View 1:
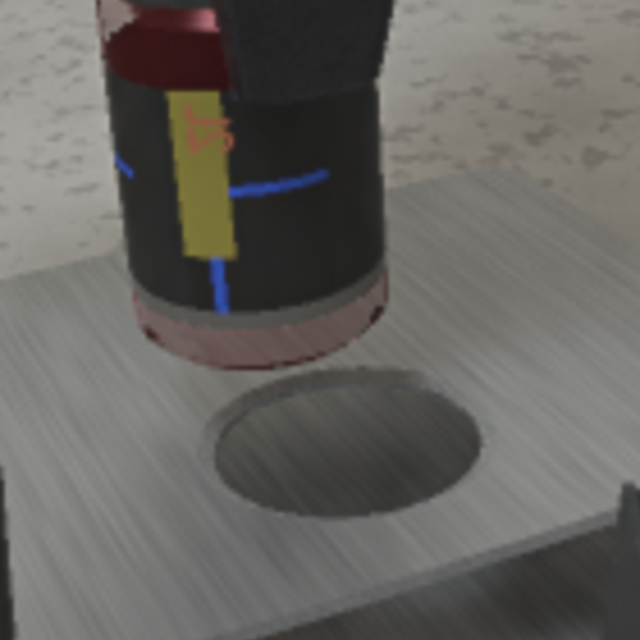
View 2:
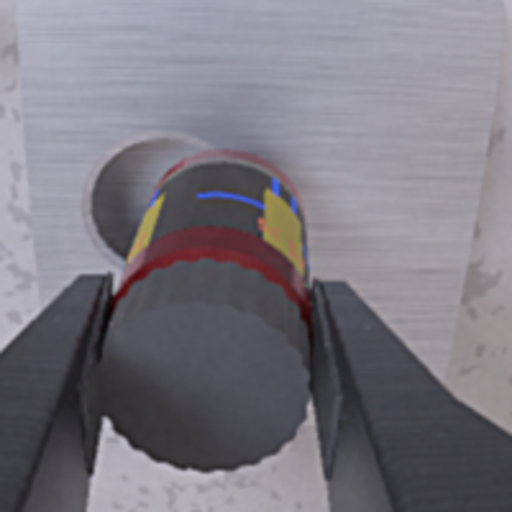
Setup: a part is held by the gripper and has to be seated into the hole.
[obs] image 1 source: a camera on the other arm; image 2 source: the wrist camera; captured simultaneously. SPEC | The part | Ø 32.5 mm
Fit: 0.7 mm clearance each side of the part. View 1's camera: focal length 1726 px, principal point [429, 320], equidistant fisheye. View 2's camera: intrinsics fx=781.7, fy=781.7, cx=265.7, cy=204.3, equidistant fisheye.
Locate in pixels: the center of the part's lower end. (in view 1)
[263, 311]
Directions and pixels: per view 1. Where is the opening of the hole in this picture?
[346, 437]
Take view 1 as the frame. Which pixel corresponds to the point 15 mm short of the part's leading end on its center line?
[253, 206]
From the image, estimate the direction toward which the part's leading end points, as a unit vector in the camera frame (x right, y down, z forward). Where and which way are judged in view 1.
[0.04, 0.86, 0.51]
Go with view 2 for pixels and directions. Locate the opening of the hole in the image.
[164, 211]
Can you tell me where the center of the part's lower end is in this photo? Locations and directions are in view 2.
[226, 219]
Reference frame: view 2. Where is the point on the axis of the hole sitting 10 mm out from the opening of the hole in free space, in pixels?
[161, 231]
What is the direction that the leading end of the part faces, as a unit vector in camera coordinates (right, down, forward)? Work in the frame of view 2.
[0.01, -0.40, 0.92]
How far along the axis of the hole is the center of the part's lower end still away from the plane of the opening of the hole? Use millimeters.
13.1 mm
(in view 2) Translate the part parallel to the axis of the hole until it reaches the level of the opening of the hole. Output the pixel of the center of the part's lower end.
[226, 193]
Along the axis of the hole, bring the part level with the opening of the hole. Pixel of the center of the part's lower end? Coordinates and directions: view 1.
[271, 400]
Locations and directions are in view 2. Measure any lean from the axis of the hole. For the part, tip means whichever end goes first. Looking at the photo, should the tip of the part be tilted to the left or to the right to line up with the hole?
To the left.
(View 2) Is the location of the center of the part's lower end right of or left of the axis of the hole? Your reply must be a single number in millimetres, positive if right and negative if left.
13.5
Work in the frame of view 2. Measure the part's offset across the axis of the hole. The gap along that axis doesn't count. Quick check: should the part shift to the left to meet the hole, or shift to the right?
It should shift to the left.
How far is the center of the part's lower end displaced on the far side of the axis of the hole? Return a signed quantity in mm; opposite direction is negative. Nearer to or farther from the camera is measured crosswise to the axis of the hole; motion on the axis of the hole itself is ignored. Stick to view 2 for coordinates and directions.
-5.6
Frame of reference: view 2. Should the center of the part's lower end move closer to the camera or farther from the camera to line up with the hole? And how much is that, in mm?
5.6 mm farther
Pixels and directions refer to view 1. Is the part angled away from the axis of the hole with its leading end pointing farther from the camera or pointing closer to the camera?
farther
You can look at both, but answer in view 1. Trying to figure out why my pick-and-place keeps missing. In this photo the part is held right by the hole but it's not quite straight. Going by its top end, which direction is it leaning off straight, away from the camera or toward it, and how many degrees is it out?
Toward the camera, 4°
